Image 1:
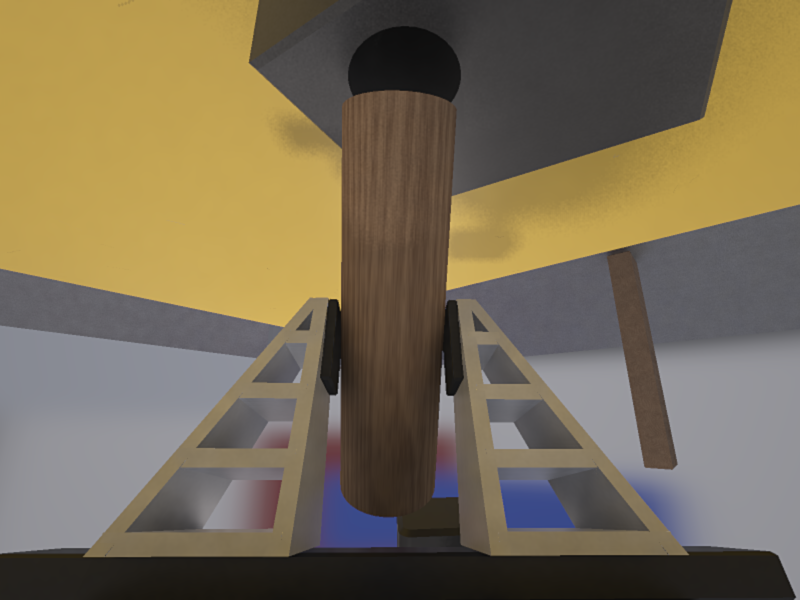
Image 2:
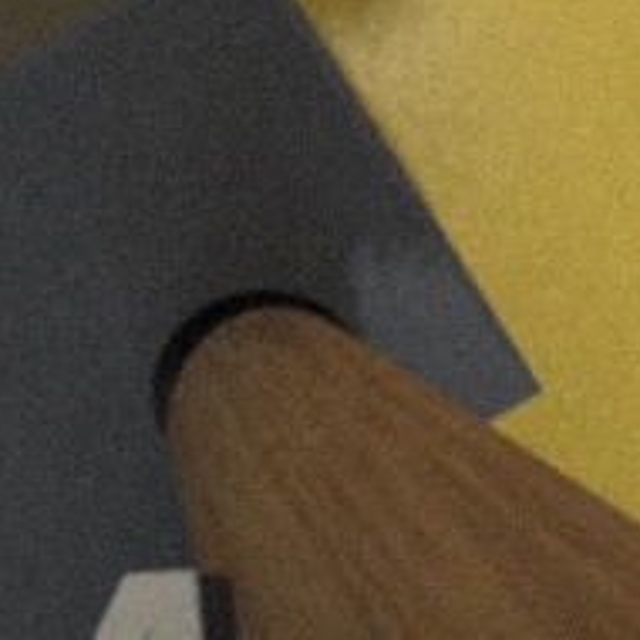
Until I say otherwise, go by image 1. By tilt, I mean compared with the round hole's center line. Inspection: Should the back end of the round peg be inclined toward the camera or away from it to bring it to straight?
The back end should be inclined 28° toward the camera.
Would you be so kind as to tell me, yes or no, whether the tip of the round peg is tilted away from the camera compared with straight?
No
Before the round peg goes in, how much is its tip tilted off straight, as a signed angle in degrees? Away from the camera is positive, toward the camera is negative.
-28°
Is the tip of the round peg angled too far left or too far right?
Too far right
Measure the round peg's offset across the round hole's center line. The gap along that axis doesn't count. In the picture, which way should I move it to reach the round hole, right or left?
right
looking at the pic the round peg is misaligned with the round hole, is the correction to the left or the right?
to the right
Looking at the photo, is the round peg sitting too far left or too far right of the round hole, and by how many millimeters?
Too far left, 1.0 mm
